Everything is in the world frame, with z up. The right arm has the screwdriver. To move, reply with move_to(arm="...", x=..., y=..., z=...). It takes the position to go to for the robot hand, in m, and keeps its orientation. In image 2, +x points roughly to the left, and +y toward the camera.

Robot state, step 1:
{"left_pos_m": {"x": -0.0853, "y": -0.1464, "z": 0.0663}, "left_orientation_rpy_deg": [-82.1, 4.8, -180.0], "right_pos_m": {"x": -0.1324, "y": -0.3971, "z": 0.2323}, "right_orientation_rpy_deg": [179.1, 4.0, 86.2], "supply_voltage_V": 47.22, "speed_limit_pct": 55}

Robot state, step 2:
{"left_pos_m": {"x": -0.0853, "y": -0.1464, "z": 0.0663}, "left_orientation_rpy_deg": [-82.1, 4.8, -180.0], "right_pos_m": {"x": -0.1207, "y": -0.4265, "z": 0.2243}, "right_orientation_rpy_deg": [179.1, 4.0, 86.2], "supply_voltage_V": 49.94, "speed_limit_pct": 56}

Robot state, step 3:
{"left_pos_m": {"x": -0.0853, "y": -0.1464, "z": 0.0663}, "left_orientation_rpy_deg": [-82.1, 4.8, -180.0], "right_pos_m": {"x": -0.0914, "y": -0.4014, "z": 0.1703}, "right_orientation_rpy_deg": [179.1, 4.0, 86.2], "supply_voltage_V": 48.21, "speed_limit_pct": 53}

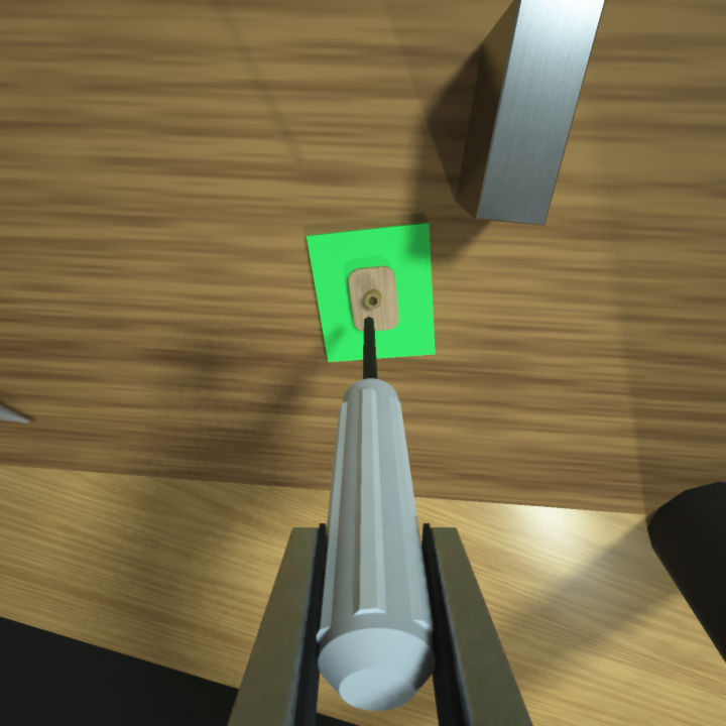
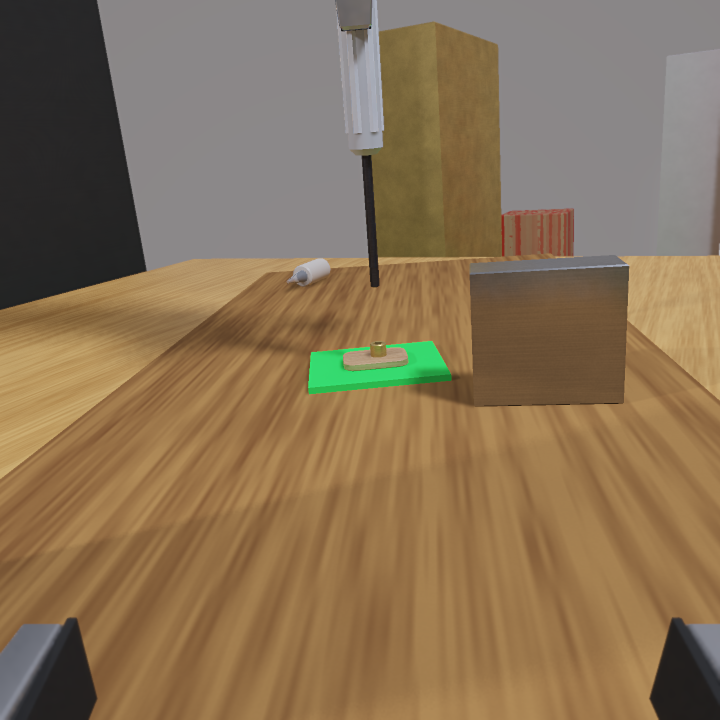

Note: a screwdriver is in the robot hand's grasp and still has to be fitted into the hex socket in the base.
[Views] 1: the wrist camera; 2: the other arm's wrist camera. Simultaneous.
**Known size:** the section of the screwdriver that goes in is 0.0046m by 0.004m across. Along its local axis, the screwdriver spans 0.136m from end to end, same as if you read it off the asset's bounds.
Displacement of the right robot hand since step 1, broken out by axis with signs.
{"x": 0.0410, "y": -0.0043, "z": -0.0620}
